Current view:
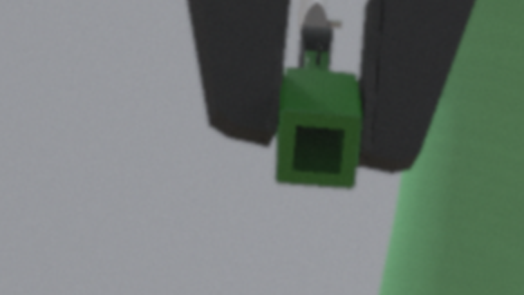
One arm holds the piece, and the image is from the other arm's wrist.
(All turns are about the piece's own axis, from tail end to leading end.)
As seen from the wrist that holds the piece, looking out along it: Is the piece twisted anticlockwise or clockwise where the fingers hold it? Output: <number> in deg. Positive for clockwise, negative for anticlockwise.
10
